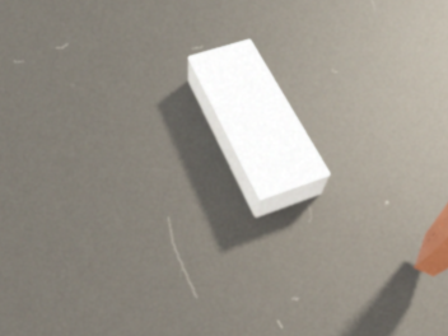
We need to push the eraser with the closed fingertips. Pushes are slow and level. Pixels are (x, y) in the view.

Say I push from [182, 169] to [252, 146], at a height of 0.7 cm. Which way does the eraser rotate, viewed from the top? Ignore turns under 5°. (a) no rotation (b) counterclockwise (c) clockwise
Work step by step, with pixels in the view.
In the view, it goes mostly right.
The center of mass is at [252, 122].
The push's line passes below the center of mass.
Pushing right, below the center of mass, turns it counterclockwise.
Answer: b
